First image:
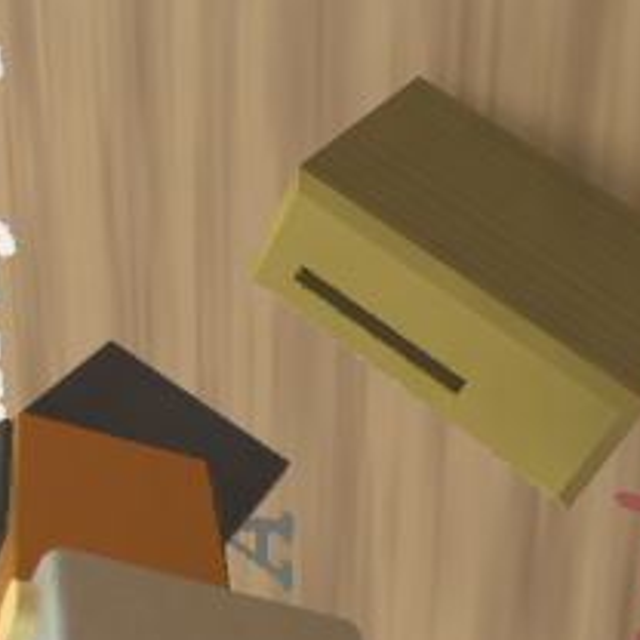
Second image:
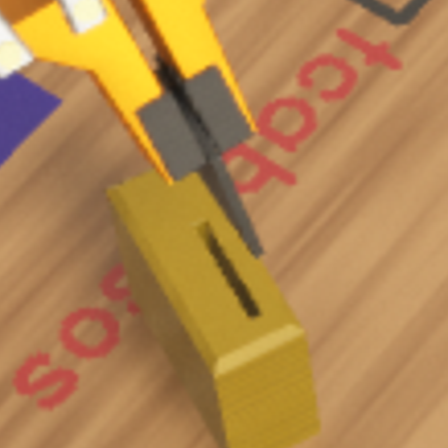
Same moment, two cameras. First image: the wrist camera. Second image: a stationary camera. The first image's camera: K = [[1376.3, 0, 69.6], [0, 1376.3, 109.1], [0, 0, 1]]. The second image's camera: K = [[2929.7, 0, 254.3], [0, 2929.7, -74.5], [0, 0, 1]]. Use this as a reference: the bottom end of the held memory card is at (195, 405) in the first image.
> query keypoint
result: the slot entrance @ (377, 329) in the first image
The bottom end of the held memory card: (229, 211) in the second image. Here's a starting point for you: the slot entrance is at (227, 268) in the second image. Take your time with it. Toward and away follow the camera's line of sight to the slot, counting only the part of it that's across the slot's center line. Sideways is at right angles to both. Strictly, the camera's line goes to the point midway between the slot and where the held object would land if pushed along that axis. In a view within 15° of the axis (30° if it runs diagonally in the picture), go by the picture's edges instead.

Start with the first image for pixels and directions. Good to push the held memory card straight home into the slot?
Not yet. Swing the held memory card's back end 8° further from the camera, pivoting on its leading end. Shift the held memory card 8.4 mm toward the bottom of the picture and 1.7 mm nearer to the camera. Then push it straight in.
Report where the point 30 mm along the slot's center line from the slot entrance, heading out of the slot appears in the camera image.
(261, 449)
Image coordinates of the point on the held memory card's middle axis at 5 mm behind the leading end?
(176, 425)
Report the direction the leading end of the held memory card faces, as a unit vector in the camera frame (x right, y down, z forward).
[0.50, -0.25, 0.83]
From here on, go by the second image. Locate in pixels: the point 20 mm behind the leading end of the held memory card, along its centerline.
(202, 151)
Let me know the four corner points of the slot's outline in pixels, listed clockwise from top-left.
(193, 225), (205, 219), (262, 313), (249, 319)
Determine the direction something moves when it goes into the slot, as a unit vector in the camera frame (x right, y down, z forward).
[0.10, 0.63, 0.77]
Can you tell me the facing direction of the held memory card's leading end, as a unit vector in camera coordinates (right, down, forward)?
[0.23, 0.61, 0.76]
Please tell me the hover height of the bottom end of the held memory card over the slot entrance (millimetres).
31.1
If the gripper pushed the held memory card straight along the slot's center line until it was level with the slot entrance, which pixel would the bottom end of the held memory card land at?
(246, 302)
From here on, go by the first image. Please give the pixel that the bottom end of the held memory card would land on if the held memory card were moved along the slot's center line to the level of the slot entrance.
(322, 289)
